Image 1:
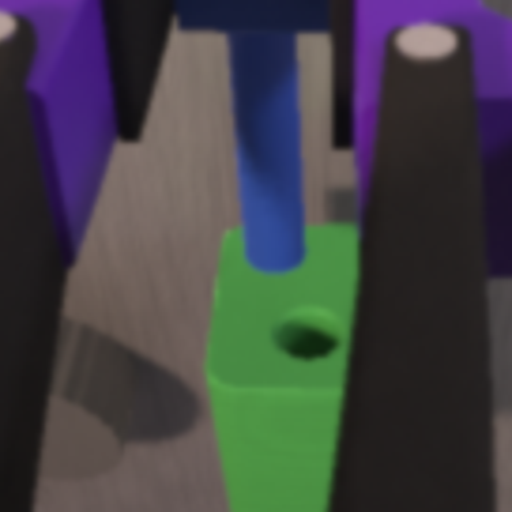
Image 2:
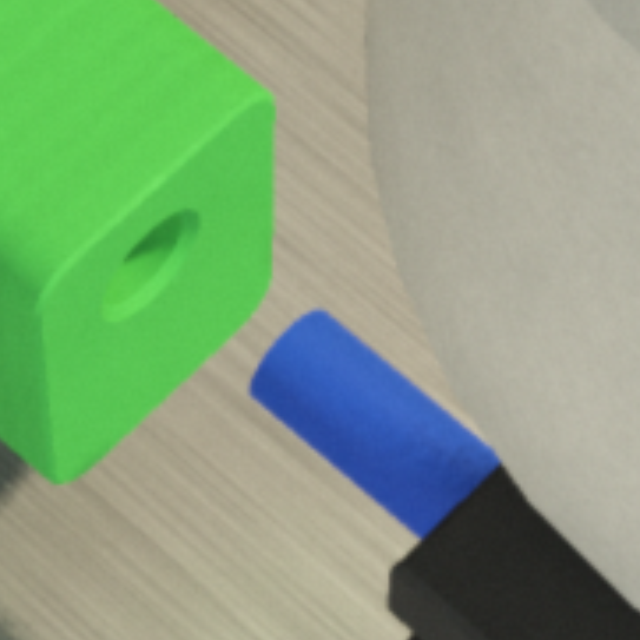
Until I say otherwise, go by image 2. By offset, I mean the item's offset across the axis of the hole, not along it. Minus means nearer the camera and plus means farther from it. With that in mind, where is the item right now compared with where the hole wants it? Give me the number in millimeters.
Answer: +9.5 mm
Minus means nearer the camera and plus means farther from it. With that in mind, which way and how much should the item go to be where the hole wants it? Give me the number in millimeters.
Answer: -9.5 mm
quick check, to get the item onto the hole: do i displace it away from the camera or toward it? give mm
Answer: toward the camera, 9.5 mm
